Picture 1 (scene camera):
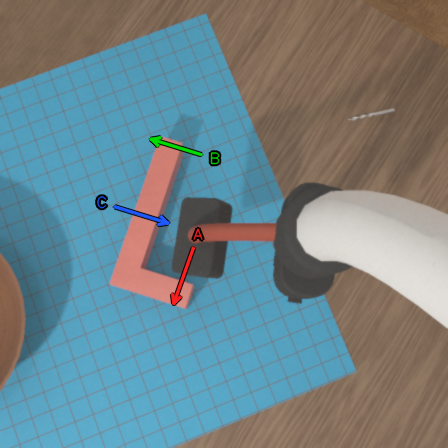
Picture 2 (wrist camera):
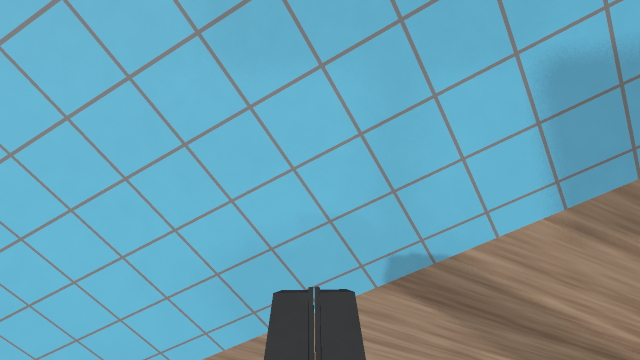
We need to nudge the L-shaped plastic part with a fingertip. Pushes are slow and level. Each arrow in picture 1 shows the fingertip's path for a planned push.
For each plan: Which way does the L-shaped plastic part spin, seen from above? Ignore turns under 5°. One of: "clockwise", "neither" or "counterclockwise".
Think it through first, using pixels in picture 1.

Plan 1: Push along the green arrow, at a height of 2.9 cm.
Center of mass: (152, 233)
Path: (200, 154) to (151, 139)
Looking along the push, its line passes 8.9 cm right of the center of mass.
Pushing on the right turns it counterclockwise.
Answer: counterclockwise
